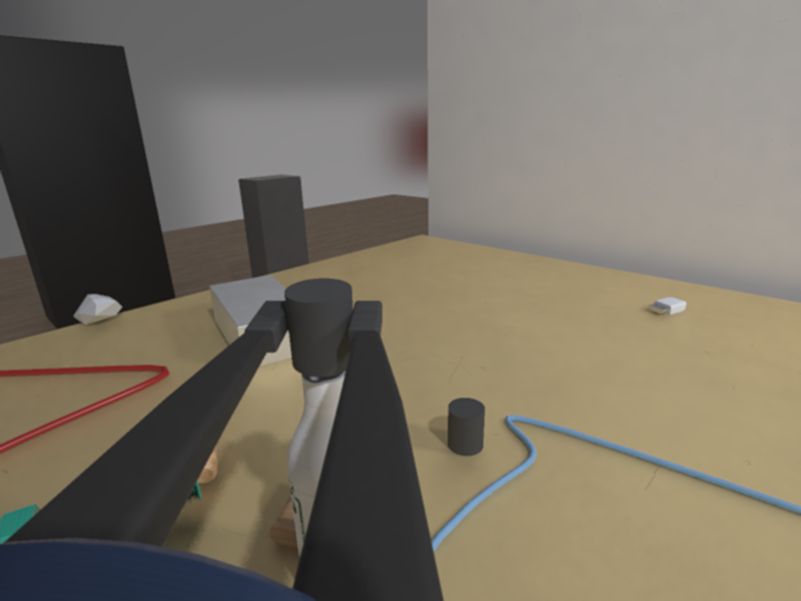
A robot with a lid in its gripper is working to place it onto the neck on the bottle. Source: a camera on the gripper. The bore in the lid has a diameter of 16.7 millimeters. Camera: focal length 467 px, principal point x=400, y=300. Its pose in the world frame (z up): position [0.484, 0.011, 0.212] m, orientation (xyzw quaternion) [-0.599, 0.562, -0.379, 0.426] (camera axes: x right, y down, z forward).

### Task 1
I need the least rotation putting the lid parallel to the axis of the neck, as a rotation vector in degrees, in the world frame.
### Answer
[-1, 2, 0]

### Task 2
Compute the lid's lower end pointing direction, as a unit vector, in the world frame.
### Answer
[0.04, 0.02, -1.00]

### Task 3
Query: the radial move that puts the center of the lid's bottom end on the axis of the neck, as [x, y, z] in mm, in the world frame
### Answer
[1.5, 0.4, 0.0]

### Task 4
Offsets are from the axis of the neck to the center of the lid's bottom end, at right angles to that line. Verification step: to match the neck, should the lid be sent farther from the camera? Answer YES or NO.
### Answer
YES

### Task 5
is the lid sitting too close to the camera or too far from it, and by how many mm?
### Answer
too close to the camera, 1.5 mm

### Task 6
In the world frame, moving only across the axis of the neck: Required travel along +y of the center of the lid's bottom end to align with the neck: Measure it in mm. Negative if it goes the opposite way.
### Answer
+0.4

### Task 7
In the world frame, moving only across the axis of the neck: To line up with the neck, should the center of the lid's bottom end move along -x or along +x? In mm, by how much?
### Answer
1.5 mm +x
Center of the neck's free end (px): x=325, y=371
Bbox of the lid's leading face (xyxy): [292, 345, 355, 377]
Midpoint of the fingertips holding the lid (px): x=323, y=311
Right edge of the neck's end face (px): x=348, y=368
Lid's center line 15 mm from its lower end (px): x=320, y=317
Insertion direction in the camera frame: [0.03, 0.94, 0.35]
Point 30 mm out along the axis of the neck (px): x=316, y=282
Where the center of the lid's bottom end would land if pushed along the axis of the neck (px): x=325, y=373
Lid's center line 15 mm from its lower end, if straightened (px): x=320, y=316
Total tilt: 3°
